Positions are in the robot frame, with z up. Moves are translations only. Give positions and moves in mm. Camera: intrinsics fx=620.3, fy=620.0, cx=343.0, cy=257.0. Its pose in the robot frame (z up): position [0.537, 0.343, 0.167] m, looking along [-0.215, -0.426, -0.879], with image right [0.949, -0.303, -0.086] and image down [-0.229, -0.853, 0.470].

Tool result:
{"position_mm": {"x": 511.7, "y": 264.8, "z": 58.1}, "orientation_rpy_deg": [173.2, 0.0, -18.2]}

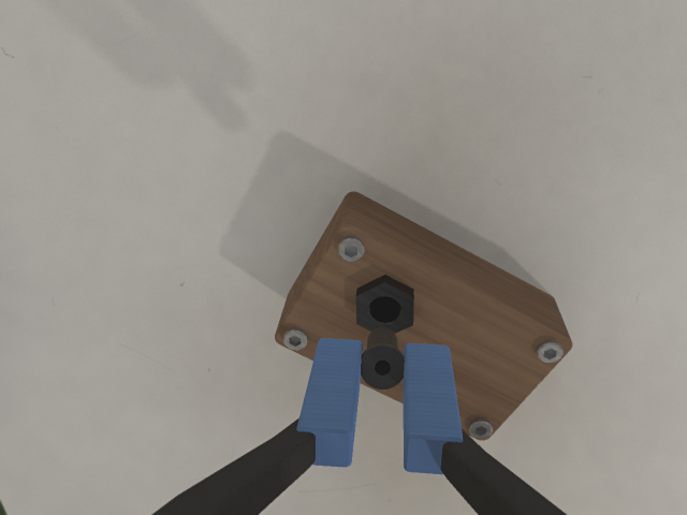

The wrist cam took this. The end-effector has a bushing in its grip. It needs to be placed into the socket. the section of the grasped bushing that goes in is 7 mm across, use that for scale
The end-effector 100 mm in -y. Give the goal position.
{"x": 511.7, "y": 164.8, "z": 58.1}
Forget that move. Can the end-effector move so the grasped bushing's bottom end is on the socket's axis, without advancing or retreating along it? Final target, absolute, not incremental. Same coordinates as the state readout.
{"x": 510.3, "y": 259.9, "z": 58.1}
